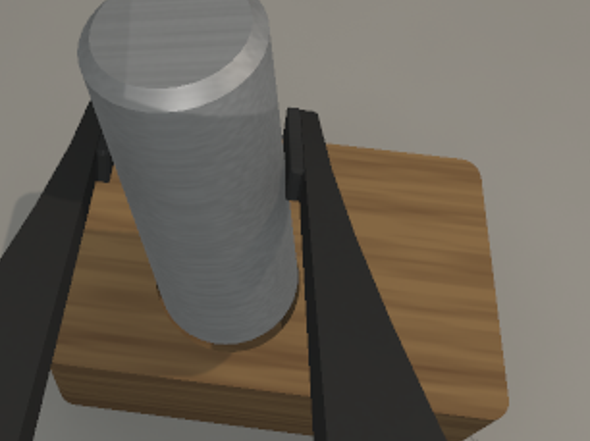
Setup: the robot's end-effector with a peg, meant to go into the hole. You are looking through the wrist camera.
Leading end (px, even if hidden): (229, 280)
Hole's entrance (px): (227, 275)
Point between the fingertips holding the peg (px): (204, 113)
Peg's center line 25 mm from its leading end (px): (212, 205)
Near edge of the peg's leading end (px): (216, 336)
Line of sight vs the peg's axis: 28°
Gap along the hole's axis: 9 mm
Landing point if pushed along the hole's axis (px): (226, 296)
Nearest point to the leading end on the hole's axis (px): (231, 257)

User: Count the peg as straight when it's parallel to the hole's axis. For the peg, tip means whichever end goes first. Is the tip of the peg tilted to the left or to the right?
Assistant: The tip is tilted to the right.

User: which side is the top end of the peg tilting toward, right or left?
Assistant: left

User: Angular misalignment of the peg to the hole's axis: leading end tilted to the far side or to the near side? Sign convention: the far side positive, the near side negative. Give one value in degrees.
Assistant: -7

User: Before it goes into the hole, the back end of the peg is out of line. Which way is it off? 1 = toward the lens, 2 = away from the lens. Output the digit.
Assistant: 2

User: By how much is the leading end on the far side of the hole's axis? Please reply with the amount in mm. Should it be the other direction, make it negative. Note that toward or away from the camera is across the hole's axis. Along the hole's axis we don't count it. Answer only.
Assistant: -4

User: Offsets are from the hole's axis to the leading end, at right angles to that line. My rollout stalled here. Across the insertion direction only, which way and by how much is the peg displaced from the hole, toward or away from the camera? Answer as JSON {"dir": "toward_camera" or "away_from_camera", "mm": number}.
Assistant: {"dir": "toward_camera", "mm": 4}
